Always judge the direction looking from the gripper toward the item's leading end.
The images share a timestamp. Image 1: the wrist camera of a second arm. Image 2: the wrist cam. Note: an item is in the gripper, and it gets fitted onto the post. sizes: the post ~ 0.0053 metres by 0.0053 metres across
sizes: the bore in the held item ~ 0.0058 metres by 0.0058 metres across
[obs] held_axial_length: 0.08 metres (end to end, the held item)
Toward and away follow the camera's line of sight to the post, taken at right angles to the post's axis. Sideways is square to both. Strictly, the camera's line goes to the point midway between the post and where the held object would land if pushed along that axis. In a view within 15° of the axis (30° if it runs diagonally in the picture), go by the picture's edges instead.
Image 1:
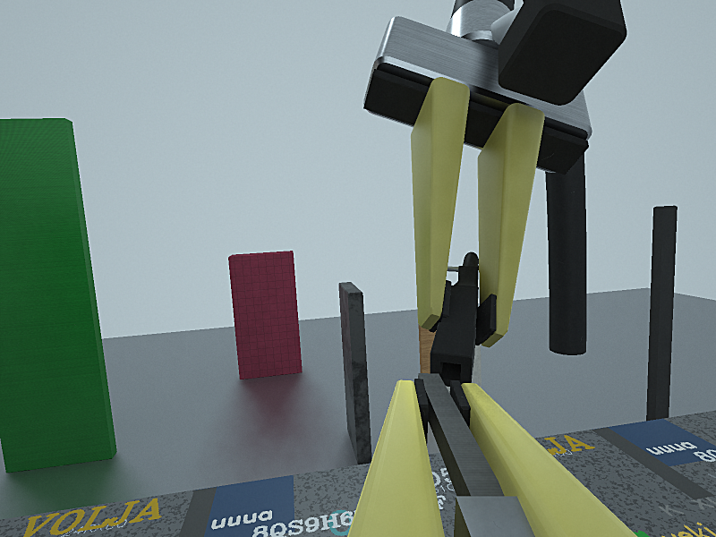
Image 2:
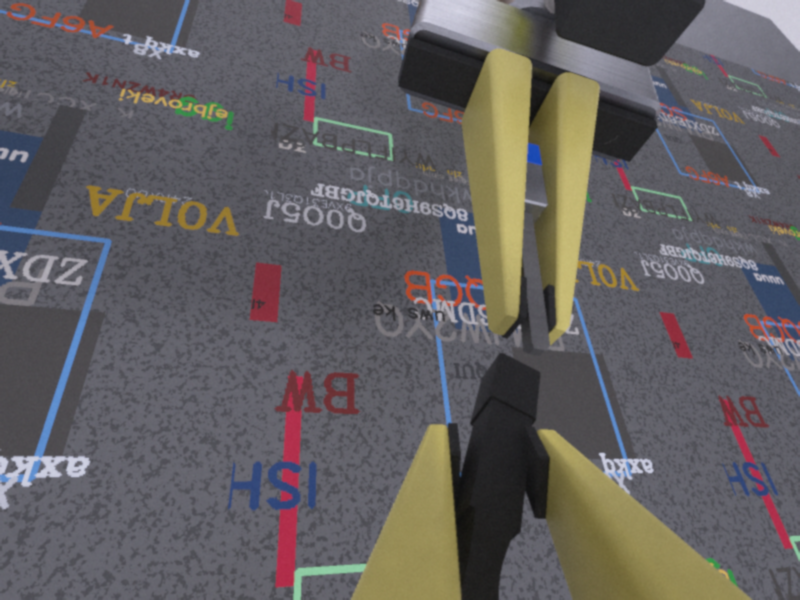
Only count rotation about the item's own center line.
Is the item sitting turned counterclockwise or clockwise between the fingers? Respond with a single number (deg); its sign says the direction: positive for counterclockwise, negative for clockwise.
-22
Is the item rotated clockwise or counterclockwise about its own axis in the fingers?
clockwise
